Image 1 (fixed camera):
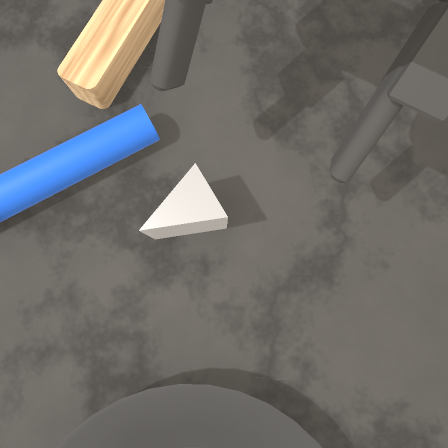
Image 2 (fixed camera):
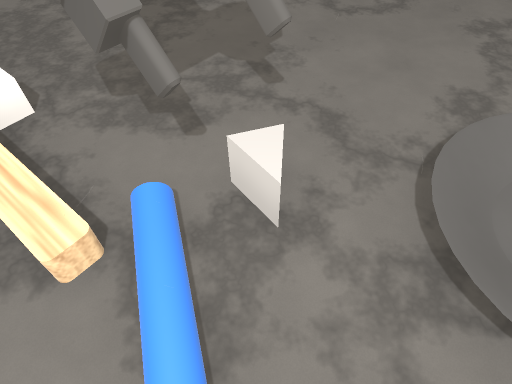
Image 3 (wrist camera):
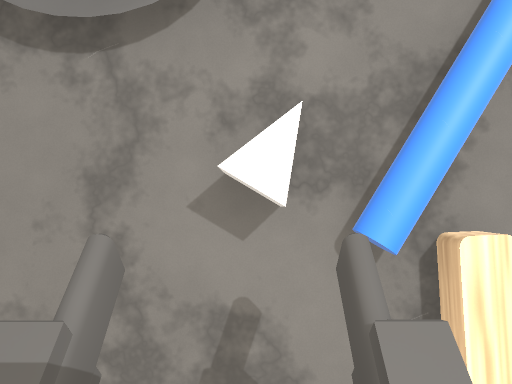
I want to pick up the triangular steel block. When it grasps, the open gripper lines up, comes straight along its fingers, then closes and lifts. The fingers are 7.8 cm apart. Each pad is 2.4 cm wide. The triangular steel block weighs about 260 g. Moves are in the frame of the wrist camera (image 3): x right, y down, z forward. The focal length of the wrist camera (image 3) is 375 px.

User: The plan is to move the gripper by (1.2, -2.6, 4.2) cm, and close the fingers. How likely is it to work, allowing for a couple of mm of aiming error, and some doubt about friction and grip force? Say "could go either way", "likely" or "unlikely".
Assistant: unlikely

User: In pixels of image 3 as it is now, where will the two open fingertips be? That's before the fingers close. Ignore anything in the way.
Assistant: (178, 182) and (344, 182)

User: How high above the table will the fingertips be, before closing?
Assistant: 3.4 cm
